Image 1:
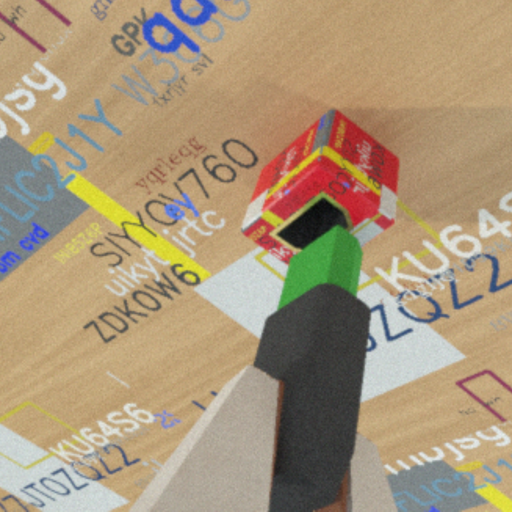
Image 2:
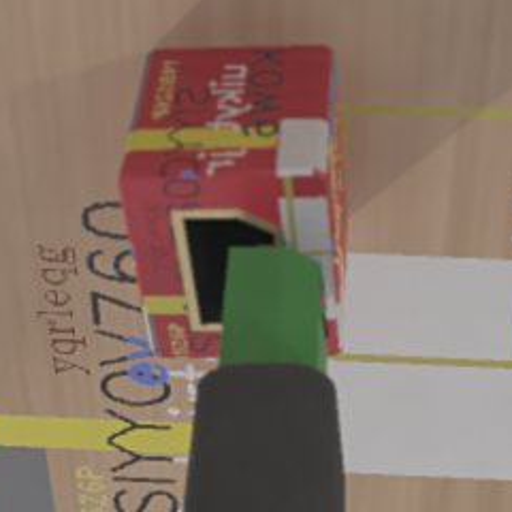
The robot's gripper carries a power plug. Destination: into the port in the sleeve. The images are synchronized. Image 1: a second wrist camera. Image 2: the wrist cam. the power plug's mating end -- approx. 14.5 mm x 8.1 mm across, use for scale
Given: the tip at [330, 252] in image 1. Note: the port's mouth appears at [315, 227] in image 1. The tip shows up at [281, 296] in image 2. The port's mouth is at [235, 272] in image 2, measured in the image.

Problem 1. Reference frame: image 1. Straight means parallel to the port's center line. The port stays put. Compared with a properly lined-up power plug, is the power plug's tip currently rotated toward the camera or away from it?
The tip is rotated 2° toward the camera.
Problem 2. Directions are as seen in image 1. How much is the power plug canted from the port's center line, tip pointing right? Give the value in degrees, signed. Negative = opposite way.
1
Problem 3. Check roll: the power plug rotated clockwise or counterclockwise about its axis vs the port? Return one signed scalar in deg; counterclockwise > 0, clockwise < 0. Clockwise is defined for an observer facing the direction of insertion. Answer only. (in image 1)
0
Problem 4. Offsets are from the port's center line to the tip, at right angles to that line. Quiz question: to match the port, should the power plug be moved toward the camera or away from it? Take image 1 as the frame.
Toward it
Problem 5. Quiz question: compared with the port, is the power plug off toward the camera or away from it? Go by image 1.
Away from it
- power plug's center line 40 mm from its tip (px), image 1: [282, 486]
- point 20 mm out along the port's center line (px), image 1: [295, 318]
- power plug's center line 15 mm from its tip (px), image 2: [272, 446]
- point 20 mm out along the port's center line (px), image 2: [212, 466]
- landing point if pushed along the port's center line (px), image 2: [283, 273]
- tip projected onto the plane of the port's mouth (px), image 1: [332, 241]
